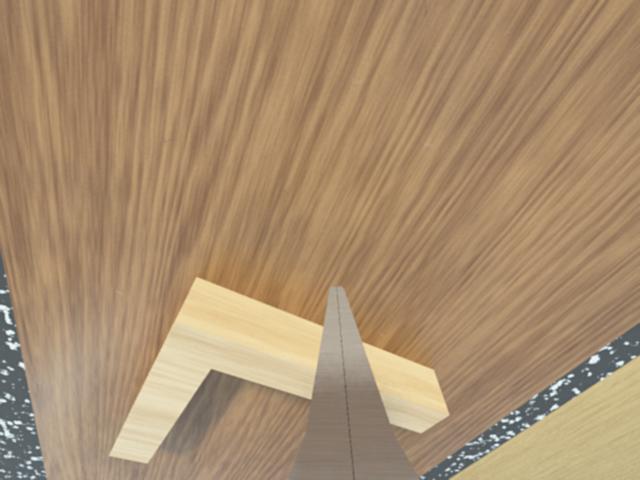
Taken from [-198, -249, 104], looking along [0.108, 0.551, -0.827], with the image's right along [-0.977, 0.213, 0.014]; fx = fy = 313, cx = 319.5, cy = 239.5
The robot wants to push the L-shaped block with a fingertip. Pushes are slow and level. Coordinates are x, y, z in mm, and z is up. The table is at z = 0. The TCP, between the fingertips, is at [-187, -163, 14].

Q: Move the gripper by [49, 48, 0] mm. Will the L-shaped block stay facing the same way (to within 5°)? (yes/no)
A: yes

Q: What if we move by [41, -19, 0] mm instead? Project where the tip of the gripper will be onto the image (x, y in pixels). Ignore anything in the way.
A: [217, 274]
